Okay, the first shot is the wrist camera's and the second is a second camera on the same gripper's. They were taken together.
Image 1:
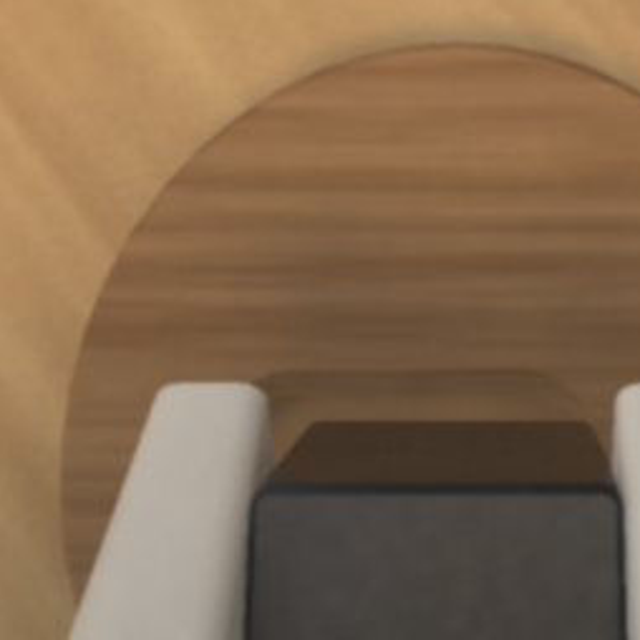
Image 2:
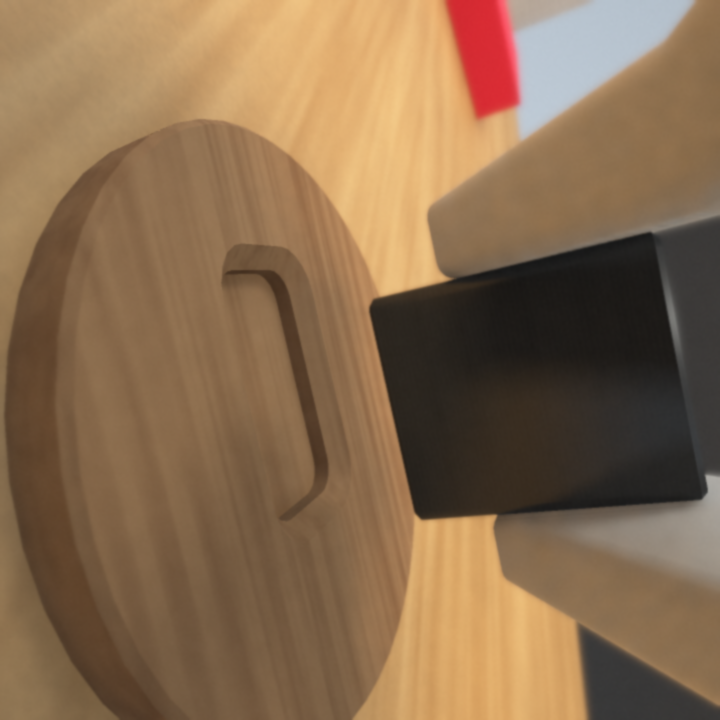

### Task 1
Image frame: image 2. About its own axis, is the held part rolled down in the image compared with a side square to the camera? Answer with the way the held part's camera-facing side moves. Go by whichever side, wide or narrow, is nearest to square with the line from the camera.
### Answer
Yes

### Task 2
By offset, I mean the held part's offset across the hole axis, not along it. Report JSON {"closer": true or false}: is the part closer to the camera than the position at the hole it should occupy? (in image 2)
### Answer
{"closer": false}

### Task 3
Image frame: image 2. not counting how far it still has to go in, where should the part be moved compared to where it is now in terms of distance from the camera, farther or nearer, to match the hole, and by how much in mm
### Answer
nearer, 2.3 mm

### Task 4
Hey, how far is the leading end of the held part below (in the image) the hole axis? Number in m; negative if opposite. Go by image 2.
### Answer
0.0033

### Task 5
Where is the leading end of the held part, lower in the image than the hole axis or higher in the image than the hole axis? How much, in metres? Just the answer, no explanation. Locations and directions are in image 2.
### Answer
Lower, 0.0033 m
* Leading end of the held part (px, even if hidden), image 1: (450, 492)
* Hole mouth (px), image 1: (405, 492)
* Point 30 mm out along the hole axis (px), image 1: (372, 603)
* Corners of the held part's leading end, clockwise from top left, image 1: (311, 427), (590, 427), (593, 560), (306, 560)
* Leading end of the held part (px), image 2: (405, 403)
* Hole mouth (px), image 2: (295, 386)
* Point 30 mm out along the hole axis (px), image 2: (629, 325)
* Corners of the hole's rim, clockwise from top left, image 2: (229, 265), (298, 266), (347, 481), (292, 531)
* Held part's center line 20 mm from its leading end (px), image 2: (636, 365)
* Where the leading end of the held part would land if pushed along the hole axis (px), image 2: (312, 417)
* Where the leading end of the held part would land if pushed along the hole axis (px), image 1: (454, 465)

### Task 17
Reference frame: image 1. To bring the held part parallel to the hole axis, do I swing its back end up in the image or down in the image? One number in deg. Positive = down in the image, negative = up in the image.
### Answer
0
